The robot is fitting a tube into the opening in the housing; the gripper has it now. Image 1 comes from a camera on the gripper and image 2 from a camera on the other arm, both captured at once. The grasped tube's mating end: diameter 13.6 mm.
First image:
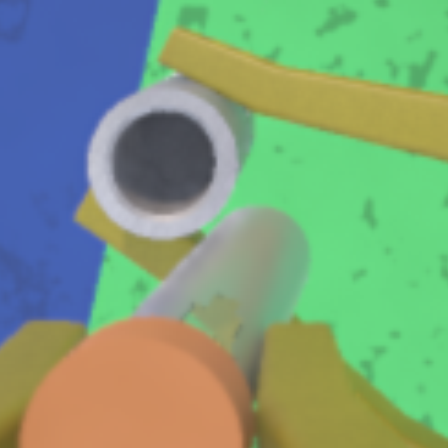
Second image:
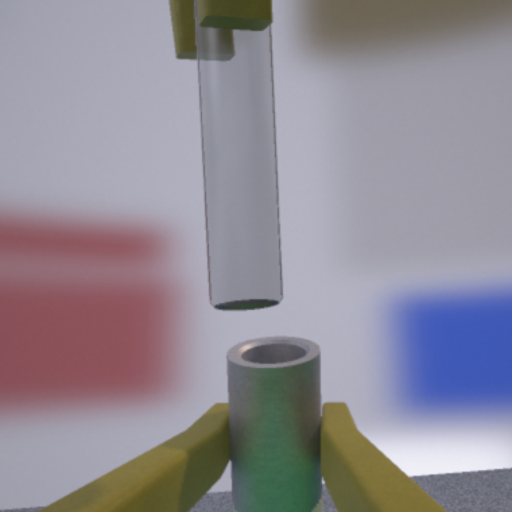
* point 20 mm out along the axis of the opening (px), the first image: (144, 183)
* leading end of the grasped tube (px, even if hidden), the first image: (259, 257)
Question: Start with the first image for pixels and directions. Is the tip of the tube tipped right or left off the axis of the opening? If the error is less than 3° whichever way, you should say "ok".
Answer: right
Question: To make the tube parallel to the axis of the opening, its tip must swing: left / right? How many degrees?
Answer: 4° left
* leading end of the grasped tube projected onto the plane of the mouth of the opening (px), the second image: (249, 381)
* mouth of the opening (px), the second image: (274, 350)
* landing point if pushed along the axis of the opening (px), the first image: (264, 236)
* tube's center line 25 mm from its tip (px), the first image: (231, 299)
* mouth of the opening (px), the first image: (163, 163)
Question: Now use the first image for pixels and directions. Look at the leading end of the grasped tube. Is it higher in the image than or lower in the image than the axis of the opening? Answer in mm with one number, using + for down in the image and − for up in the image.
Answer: +10.2
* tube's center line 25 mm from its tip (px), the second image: (240, 170)
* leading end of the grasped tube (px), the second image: (247, 304)
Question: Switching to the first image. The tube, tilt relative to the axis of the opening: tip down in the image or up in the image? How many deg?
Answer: 1° down
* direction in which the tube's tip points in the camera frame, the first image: [0.07, 0.08, 0.99]
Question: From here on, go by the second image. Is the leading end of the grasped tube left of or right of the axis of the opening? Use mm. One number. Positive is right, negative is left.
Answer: -5.1
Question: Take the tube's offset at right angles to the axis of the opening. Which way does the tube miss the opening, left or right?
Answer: left
